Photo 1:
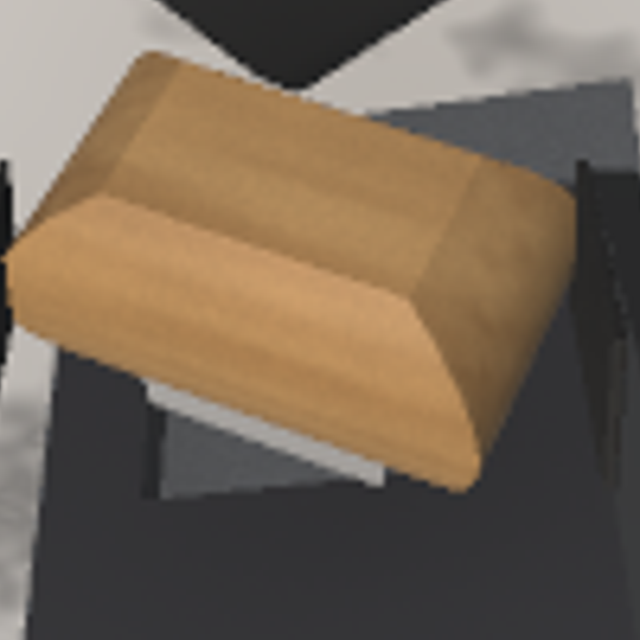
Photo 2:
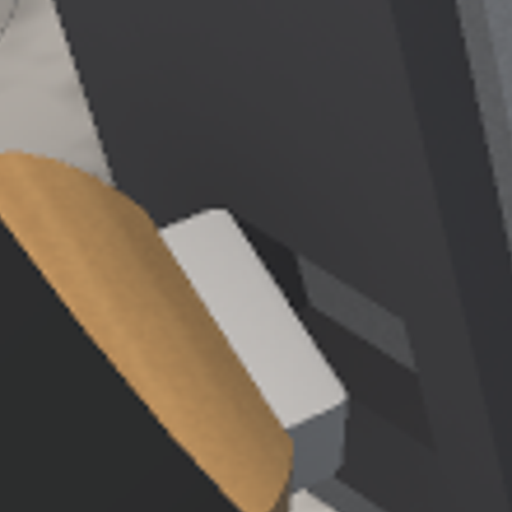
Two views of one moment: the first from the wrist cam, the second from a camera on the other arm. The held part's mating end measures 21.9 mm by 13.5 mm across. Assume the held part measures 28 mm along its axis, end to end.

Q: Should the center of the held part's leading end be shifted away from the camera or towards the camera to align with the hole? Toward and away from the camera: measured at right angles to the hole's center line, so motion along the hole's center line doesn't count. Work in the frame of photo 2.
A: Towards
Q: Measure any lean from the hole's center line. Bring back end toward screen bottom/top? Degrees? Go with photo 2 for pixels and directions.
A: Toward screen bottom, 10°
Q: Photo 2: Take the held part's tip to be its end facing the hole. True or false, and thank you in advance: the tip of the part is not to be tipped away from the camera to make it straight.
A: False
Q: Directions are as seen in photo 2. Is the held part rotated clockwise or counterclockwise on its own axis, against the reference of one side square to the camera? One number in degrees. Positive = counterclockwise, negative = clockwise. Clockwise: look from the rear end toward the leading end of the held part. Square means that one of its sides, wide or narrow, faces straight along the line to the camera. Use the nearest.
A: 26
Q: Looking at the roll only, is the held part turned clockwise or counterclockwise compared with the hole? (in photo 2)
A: Clockwise
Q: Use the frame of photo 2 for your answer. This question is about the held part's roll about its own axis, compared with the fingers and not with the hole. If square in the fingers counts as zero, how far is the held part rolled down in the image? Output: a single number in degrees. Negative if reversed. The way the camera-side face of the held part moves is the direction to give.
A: 24
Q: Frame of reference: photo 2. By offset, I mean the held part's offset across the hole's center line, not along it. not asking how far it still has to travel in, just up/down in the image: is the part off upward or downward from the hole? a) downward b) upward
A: b
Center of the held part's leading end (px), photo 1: (295, 387)
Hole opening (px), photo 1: (281, 411)
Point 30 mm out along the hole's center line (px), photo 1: (200, 181)
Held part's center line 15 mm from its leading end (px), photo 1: (293, 281)
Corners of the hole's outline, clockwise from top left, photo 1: (152, 355), (418, 323), (421, 471), (140, 500)
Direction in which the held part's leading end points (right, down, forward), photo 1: [0.02, 0.62, 0.78]
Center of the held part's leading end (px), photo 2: (285, 338)
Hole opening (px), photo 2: (328, 329)
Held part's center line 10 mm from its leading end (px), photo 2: (177, 385)
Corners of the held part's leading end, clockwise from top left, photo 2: (227, 210), (347, 395), (341, 463), (226, 284)
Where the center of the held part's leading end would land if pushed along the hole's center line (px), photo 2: (314, 319)
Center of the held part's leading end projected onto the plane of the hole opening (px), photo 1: (303, 410)
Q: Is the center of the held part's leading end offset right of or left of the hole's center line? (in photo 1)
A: Right
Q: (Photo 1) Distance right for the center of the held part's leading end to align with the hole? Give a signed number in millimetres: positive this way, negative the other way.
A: -2
